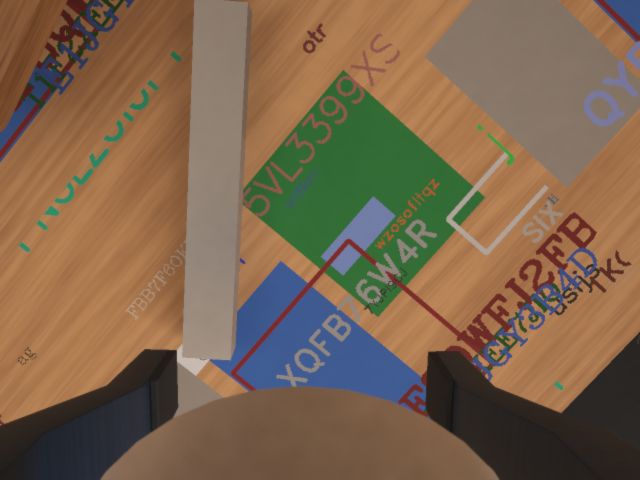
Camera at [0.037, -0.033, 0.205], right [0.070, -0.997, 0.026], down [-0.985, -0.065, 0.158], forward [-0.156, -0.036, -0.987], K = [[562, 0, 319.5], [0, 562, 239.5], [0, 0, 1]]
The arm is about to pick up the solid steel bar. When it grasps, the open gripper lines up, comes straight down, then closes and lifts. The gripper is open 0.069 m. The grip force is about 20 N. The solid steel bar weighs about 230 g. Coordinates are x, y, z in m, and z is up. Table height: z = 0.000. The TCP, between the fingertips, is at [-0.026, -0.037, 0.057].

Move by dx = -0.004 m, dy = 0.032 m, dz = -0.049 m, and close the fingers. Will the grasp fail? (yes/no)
no

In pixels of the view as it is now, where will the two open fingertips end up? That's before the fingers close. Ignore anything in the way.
[119, 329] and [310, 330]
